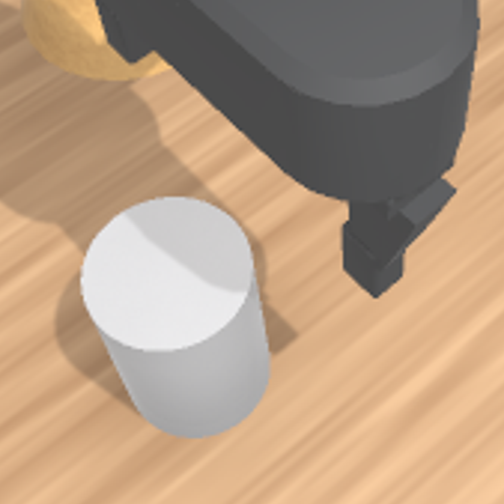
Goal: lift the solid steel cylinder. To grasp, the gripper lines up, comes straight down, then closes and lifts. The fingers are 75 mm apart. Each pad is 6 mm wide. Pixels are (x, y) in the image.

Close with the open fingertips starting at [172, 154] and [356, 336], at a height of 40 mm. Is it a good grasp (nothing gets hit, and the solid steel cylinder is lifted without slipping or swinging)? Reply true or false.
false
